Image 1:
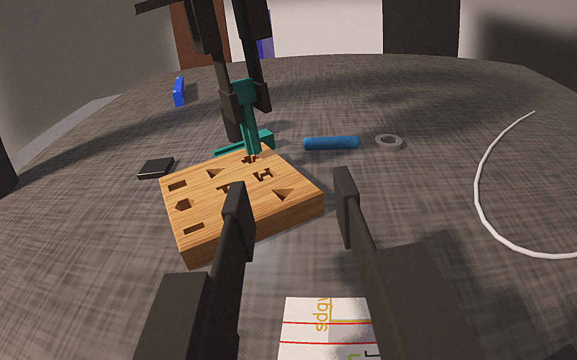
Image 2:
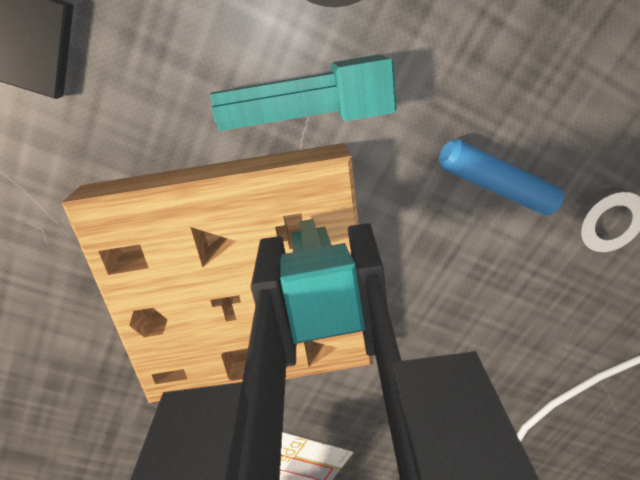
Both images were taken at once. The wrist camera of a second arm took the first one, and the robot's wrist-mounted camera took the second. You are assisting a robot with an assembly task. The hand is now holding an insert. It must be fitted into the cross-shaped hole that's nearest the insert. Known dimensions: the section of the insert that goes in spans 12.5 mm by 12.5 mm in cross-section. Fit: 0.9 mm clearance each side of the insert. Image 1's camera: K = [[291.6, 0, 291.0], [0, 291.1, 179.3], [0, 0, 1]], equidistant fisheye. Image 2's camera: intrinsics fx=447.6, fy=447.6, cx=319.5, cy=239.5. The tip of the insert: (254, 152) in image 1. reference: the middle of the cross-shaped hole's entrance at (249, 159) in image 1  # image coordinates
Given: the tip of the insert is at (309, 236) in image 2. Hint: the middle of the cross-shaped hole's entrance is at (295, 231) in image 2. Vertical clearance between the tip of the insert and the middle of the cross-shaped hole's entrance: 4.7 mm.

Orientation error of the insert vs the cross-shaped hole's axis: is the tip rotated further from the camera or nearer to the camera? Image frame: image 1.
Nearer
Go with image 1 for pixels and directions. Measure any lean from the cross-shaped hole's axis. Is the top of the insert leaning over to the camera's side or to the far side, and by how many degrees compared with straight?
To the far side, 11 degrees.
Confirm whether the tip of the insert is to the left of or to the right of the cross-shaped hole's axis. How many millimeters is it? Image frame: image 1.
4.8 mm right
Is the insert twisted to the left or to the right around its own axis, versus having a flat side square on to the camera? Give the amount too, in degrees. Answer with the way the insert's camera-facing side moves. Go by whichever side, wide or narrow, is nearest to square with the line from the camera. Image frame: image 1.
Unclear from this view: probably between 11 degrees right and 43 degrees right. A closer look or another angle would help.
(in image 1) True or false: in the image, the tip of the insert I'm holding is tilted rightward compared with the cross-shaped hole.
True
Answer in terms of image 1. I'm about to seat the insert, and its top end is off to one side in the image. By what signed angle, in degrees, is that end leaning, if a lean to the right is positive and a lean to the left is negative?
-3°
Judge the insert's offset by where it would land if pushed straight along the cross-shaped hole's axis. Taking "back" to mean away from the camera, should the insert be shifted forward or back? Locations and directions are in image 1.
forward
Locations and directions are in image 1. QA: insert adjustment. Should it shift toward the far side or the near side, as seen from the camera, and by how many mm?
Near side, 1.2 mm
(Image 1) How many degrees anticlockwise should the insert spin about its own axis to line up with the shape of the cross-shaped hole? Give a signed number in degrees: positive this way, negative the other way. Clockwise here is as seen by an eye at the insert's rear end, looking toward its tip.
-1
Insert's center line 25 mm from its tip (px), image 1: (248, 124)
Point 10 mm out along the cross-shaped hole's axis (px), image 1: (248, 148)
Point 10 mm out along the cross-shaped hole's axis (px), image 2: (296, 243)
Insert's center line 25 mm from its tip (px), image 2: (313, 257)
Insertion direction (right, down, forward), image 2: [-0.10, -0.45, 0.89]
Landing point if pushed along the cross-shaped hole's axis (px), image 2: (308, 230)
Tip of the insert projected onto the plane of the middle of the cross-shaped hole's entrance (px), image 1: (255, 157)
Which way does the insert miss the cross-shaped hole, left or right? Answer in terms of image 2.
right
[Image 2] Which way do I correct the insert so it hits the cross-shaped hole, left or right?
left
